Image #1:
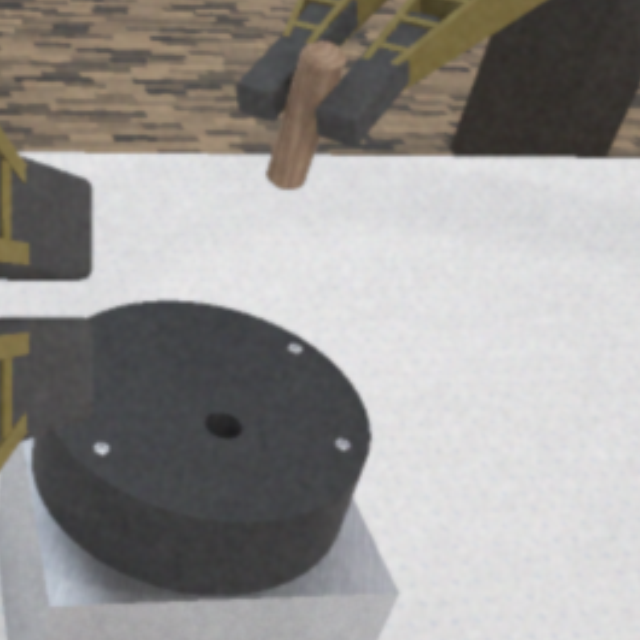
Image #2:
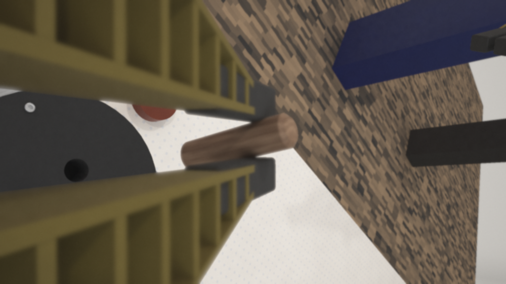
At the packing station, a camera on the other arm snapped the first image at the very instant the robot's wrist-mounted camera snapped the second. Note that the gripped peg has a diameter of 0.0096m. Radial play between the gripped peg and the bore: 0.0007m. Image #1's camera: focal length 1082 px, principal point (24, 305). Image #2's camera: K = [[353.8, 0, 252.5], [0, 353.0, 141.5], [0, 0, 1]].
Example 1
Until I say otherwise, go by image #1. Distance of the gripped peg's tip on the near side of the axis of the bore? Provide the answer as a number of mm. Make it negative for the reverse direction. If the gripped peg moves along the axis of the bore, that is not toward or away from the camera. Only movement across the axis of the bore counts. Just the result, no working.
+3
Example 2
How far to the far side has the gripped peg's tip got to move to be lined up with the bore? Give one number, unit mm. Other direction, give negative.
+3
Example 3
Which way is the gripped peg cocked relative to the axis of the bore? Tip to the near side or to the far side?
Far side
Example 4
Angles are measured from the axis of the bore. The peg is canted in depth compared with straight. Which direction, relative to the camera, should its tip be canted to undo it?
Toward the camera
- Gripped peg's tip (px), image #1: (284, 180)
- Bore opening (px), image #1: (223, 425)
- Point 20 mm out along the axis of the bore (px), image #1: (237, 372)
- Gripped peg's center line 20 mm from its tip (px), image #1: (305, 113)
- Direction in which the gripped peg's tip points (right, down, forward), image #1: [-0.06, 0.67, 0.74]
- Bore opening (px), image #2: (76, 170)
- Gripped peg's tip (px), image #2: (188, 156)
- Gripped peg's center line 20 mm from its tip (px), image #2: (239, 143)
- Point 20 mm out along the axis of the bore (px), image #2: (95, 168)
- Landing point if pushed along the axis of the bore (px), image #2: (83, 169)
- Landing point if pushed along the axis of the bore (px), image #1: (218, 430)
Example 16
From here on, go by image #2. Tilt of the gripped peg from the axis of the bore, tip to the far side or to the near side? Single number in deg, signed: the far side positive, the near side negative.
-10
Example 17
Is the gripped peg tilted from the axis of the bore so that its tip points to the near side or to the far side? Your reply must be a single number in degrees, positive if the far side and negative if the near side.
-10
